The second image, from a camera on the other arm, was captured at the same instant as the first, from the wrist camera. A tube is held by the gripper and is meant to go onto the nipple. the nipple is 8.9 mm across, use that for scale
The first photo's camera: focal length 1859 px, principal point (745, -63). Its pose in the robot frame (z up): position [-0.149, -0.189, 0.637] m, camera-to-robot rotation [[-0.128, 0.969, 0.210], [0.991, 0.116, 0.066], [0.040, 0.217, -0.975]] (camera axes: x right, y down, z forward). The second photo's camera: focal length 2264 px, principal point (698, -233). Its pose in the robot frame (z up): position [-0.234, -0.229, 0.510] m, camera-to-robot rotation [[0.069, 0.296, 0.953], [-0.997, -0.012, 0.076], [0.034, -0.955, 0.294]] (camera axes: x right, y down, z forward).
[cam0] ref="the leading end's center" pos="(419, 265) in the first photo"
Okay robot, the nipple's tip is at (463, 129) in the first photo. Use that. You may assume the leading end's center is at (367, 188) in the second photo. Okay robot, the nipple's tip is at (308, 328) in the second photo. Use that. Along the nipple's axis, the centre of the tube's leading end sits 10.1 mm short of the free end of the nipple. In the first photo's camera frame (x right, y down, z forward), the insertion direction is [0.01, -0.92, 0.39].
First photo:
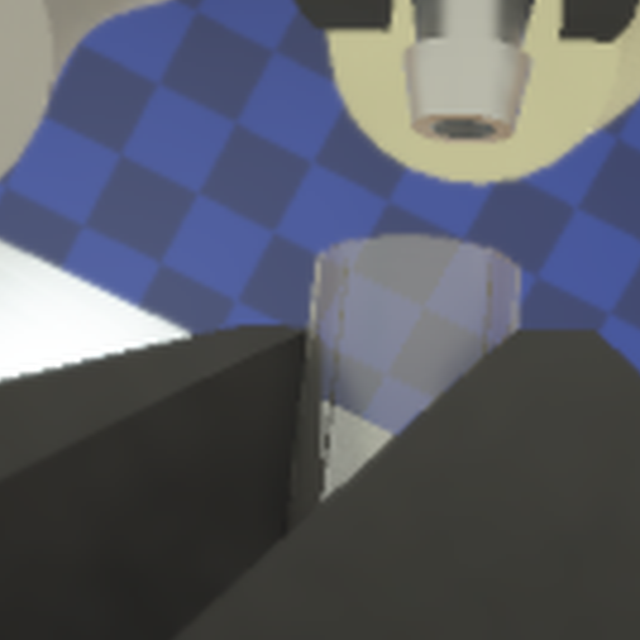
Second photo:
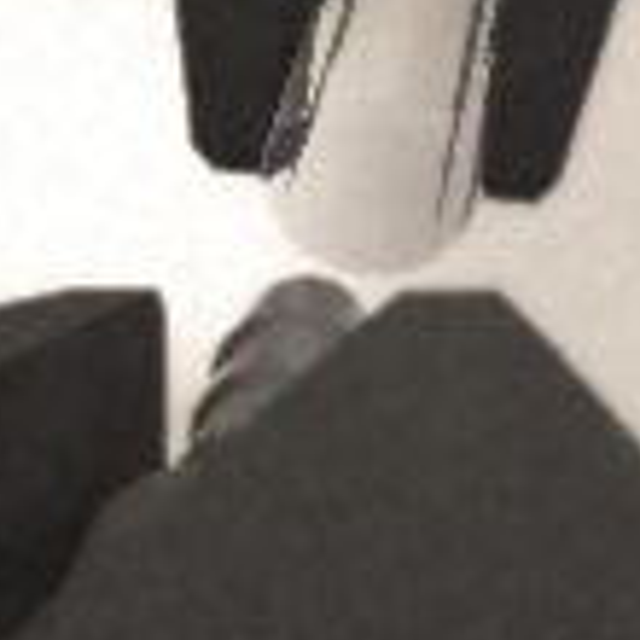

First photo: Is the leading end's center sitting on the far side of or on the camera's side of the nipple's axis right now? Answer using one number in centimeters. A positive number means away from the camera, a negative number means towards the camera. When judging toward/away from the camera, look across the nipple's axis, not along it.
-0.29
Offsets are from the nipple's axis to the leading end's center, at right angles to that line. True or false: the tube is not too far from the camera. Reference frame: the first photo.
True
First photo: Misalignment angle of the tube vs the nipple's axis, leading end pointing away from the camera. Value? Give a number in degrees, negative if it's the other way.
5
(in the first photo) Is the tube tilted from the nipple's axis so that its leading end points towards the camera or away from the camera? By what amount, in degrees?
5° away
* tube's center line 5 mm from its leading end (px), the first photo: (412, 342)
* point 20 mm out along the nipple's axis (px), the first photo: (440, 431)
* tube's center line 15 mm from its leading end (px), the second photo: (400, 58)
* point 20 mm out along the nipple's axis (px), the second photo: (362, 154)
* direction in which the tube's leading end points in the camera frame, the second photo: [-0.01, 0.40, -0.92]
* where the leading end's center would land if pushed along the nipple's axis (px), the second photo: (340, 280)
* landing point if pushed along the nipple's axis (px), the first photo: (432, 114)
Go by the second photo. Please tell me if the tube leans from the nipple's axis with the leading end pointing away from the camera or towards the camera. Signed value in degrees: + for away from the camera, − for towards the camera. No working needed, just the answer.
5
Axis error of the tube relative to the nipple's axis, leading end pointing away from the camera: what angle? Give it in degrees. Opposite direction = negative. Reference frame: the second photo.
5
